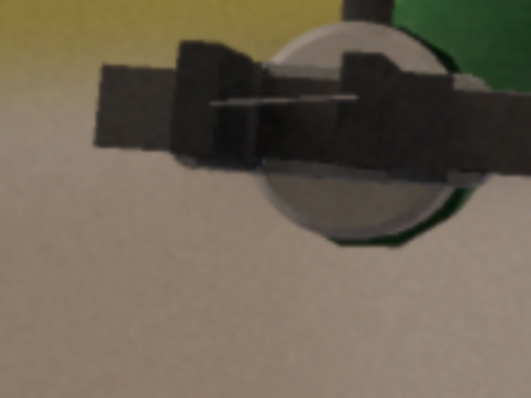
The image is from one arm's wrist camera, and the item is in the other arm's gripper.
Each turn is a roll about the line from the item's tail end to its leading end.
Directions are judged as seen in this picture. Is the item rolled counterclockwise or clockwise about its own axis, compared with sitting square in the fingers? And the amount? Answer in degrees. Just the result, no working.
Counterclockwise, 7°
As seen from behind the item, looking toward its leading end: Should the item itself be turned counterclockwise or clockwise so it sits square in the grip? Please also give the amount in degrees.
Counterclockwise, 7°
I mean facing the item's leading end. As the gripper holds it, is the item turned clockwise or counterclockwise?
Counterclockwise
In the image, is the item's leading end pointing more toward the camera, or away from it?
Toward
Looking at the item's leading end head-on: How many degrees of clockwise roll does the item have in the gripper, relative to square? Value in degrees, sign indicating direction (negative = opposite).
-7
